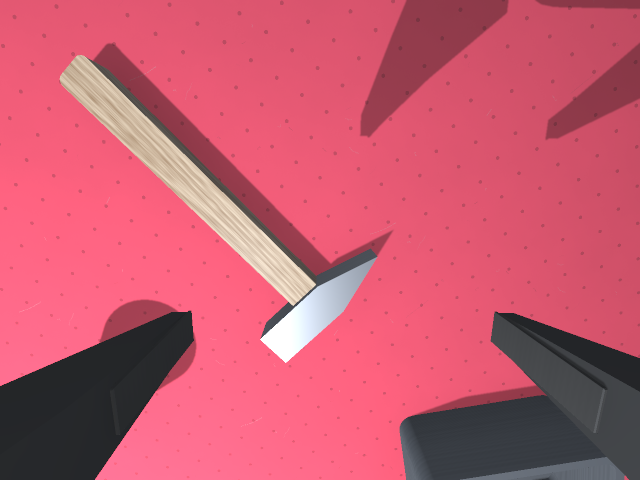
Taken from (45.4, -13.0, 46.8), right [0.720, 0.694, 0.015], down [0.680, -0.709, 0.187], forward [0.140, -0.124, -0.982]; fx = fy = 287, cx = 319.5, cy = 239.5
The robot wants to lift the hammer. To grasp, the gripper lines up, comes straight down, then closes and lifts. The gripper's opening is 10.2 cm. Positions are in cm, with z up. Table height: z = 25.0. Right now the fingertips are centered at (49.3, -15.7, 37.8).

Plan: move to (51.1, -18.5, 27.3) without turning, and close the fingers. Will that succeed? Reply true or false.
true

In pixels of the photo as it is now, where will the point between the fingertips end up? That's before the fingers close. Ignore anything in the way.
(320, 298)

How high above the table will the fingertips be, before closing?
2.3 cm
